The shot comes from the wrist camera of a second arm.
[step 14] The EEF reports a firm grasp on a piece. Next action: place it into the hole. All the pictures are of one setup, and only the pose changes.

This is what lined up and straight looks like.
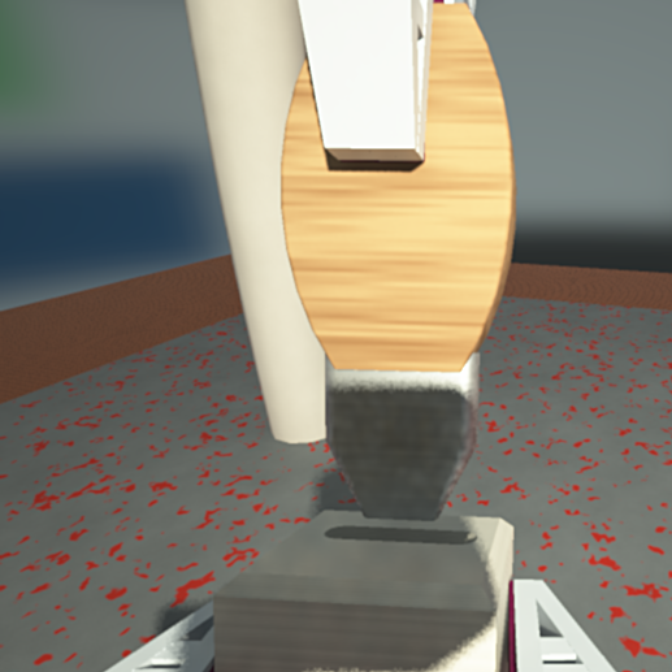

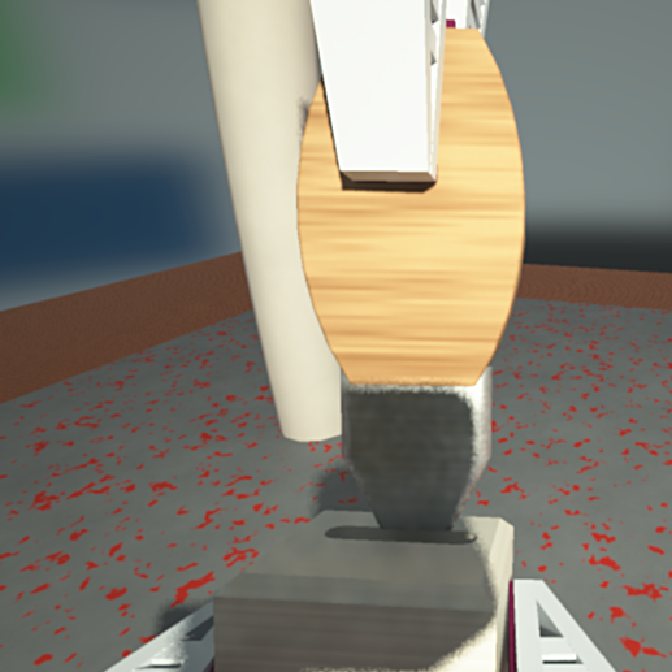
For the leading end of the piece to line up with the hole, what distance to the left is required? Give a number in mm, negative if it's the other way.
3
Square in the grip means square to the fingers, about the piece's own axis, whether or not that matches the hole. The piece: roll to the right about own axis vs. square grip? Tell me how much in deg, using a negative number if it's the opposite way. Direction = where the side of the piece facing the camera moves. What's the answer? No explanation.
3
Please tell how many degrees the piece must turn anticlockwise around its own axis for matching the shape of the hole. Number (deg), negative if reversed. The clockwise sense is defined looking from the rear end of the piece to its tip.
-2
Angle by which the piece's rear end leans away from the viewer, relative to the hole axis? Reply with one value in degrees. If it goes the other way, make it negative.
0
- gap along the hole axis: 1 mm

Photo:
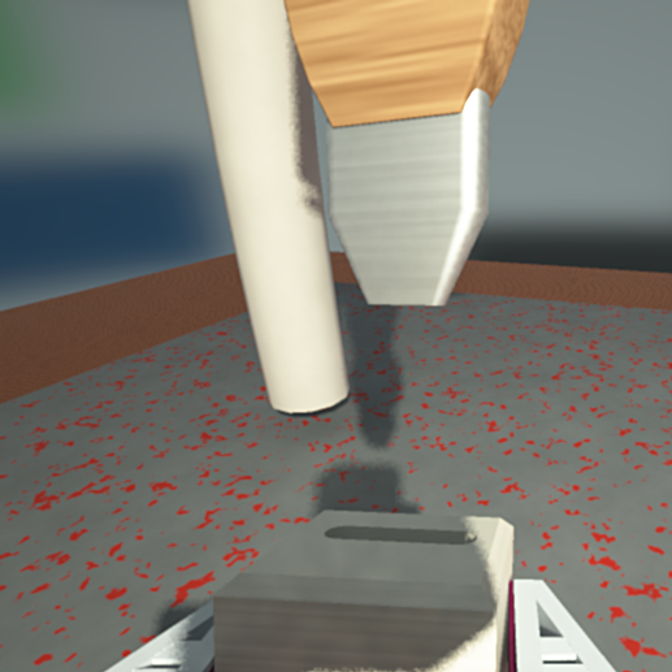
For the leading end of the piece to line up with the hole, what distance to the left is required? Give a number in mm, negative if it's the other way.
0
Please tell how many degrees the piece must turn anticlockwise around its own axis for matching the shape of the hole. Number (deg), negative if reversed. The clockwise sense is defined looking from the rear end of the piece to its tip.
17
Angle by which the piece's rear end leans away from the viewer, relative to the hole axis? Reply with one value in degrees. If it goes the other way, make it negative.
-2
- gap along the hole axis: 37 mm

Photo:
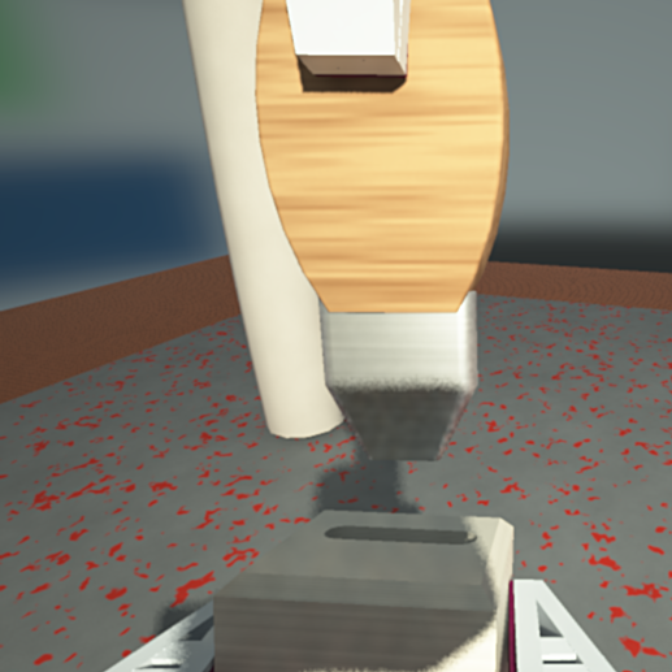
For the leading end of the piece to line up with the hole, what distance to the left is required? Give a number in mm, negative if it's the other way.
1
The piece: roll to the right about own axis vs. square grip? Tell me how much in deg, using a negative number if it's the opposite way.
-1
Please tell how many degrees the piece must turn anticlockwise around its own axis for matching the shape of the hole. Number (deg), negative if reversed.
0
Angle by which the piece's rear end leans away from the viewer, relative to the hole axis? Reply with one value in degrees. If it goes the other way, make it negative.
-7
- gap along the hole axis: 12 mm

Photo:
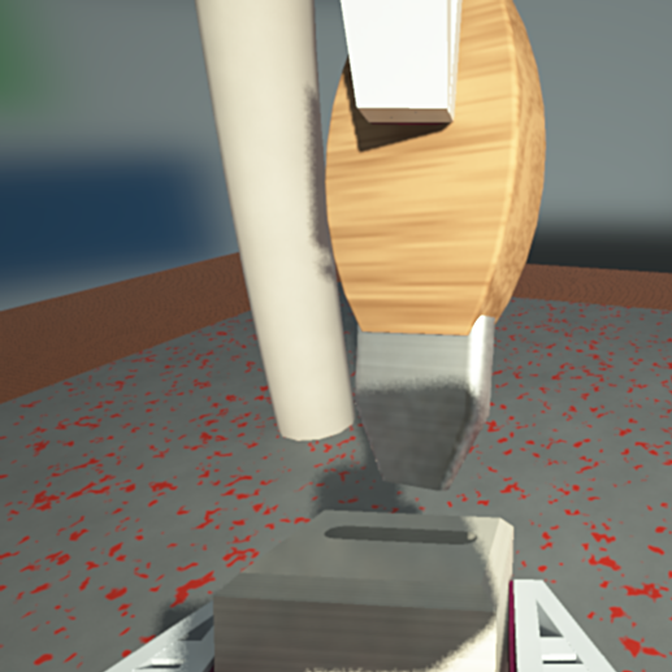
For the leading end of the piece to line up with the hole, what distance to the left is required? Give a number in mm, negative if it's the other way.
2
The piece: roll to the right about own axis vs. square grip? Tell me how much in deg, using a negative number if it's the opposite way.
-22
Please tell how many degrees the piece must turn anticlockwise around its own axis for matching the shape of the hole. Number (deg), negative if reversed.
22
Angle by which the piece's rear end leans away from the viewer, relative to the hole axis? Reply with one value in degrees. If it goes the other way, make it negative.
2
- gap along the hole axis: 9 mm

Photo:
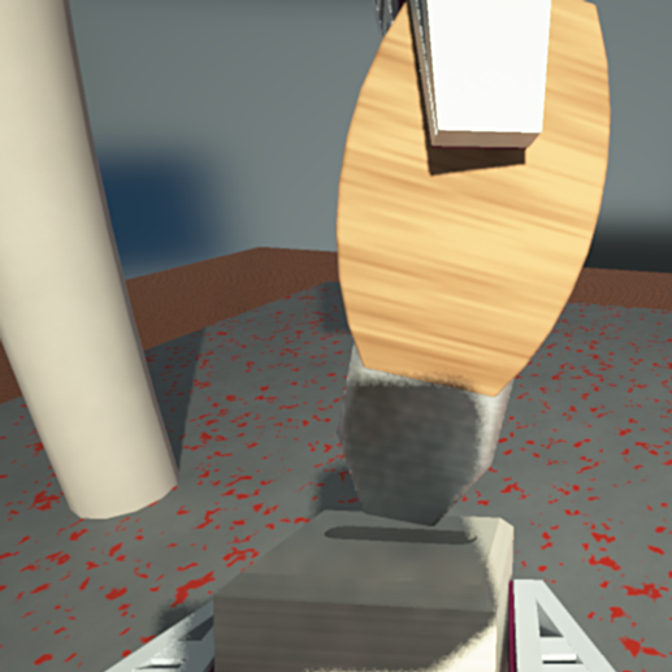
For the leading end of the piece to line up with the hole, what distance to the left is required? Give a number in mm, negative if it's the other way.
0
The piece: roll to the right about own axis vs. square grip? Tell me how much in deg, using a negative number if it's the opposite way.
-10
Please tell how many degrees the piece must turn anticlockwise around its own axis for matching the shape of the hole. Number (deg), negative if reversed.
-9
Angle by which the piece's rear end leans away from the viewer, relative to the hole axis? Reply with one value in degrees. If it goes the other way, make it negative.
-11
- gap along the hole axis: 3 mm

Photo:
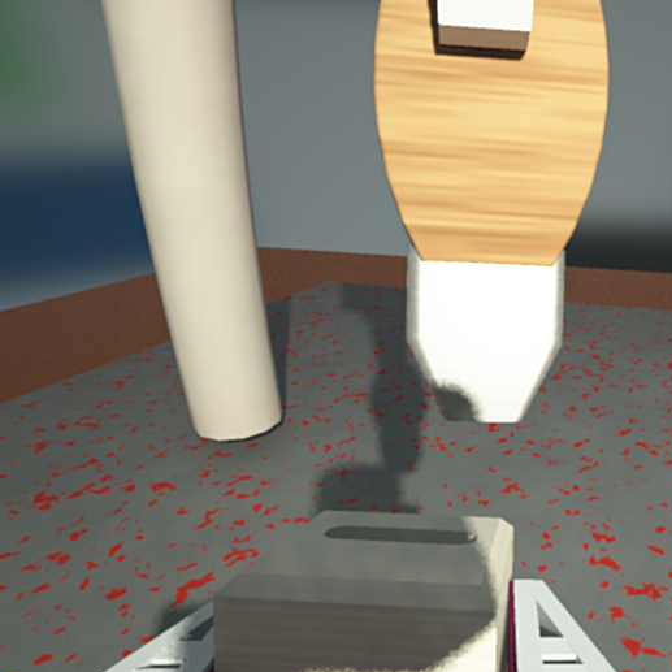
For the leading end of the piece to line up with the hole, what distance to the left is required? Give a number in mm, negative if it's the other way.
13
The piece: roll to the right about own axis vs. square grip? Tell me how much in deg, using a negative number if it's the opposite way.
0
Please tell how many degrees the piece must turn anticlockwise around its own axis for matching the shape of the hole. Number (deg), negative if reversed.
-9
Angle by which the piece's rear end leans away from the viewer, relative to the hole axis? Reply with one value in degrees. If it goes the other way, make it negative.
3
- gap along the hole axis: 19 mm

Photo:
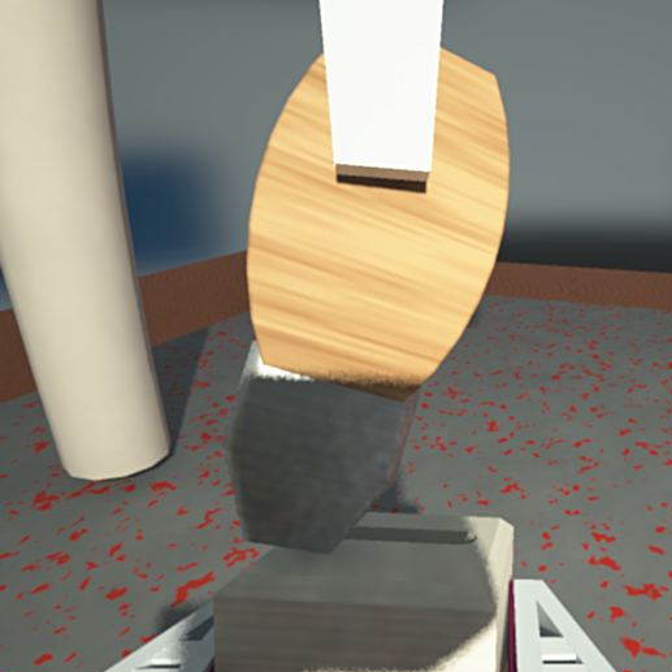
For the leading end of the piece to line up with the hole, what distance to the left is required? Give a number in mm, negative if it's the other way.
-16
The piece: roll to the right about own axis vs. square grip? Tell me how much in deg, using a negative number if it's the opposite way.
4
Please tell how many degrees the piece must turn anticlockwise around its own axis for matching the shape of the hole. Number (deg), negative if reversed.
-24
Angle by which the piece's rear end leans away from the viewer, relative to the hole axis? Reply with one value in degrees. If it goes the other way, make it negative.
5
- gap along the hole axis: 2 mm
